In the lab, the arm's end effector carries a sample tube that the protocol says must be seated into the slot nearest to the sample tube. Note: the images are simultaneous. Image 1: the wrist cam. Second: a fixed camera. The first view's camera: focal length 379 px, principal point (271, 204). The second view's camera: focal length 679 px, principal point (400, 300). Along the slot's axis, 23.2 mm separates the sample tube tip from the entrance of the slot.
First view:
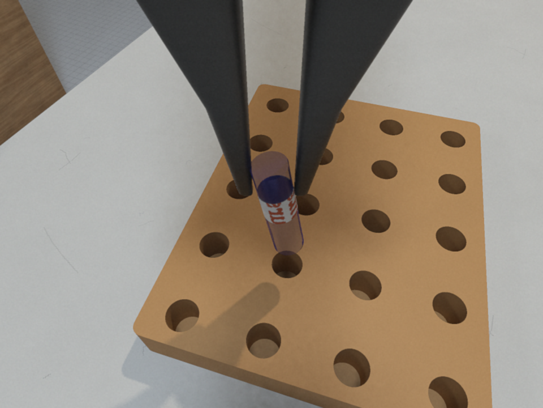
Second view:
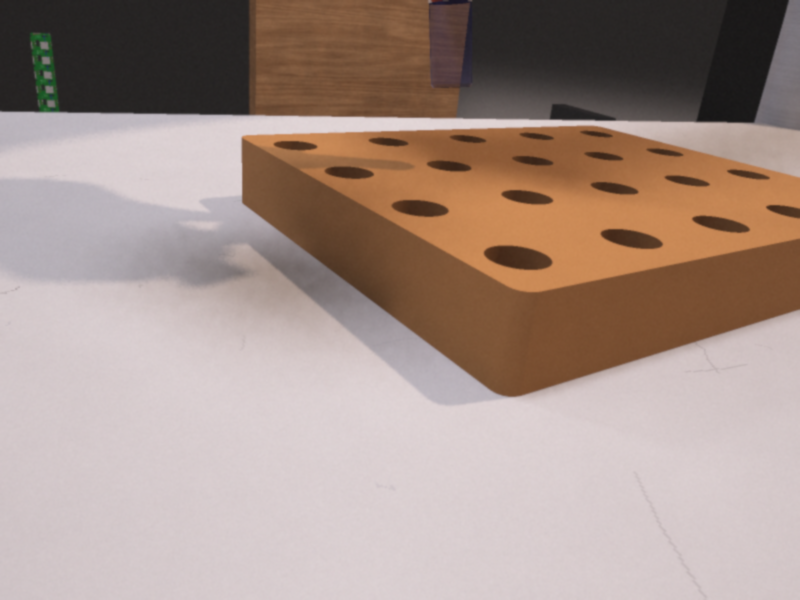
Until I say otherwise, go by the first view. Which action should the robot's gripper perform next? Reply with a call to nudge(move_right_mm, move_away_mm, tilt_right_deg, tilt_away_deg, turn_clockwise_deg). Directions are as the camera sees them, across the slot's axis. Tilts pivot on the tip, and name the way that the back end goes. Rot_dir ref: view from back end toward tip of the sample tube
nudge(-0.2, 3.2, 10, 1, 0)
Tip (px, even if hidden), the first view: (288, 243)
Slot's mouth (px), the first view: (287, 264)
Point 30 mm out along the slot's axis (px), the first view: (289, 226)
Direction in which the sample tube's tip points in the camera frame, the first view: [0.17, 0.60, 0.79]
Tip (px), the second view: (451, 87)
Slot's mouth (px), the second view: (449, 166)
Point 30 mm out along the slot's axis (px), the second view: (461, 62)
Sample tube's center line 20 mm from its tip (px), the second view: (450, 12)
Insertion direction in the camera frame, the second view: [-0.09, 0.91, 0.41]
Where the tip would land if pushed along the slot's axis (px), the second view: (442, 167)
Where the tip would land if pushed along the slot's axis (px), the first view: (287, 270)
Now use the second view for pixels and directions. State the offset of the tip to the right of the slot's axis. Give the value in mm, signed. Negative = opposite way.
-2
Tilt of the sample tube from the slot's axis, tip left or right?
Right
